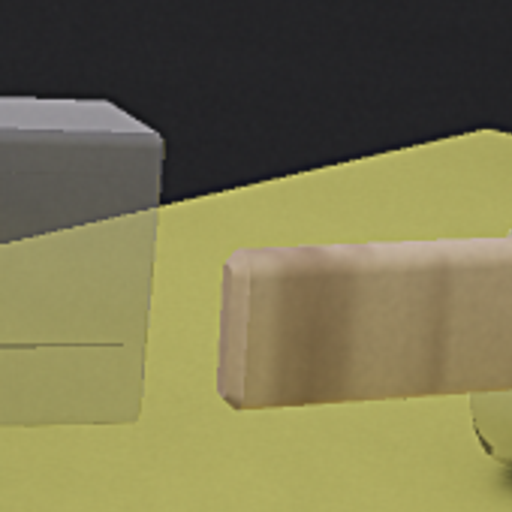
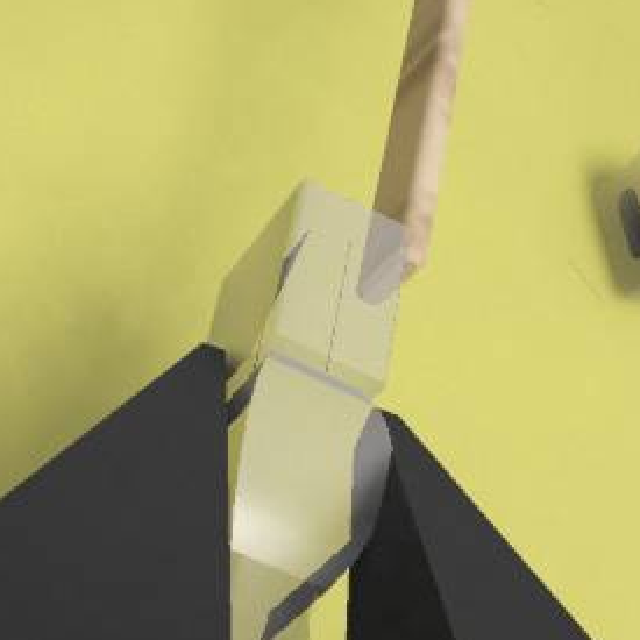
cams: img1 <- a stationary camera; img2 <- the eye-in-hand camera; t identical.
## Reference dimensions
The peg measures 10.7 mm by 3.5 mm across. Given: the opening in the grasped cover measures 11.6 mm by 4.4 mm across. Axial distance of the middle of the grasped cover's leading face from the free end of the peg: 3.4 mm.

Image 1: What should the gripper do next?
Tilt the grasped cover's back end 3° down in the image, pivoting on its leading end. Move the grasped cover 5.0 mm down in the image and 9.0 mm toward the camera. Then push it straight on.

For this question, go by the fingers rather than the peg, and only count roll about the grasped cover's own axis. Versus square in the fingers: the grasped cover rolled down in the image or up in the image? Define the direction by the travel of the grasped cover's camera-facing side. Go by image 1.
down

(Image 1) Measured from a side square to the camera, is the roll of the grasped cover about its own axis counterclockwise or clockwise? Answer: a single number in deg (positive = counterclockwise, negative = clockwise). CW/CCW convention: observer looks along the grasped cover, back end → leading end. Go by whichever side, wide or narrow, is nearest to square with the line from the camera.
-14

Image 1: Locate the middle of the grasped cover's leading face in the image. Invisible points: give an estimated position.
(124, 260)

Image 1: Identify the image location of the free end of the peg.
(224, 330)

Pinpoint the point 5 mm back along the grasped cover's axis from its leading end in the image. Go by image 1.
(49, 259)

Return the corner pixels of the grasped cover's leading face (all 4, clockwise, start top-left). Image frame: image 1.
(107, 98), (166, 136), (141, 427), (84, 376)

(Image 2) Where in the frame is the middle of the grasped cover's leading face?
(312, 256)

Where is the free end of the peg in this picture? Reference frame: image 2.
(389, 282)

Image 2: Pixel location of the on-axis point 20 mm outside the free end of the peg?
(361, 434)

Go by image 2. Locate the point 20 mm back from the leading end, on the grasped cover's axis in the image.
(282, 406)

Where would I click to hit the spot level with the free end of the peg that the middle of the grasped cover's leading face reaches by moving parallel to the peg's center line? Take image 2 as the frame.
(317, 231)

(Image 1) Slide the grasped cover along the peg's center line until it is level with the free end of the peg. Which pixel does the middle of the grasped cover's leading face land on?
(174, 258)

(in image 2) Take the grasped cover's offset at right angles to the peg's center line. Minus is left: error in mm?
-8.4 mm

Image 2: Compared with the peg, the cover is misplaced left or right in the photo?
Left

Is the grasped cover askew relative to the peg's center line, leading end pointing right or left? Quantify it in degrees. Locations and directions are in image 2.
1° left

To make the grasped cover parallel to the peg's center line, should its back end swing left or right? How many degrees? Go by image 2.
1° left
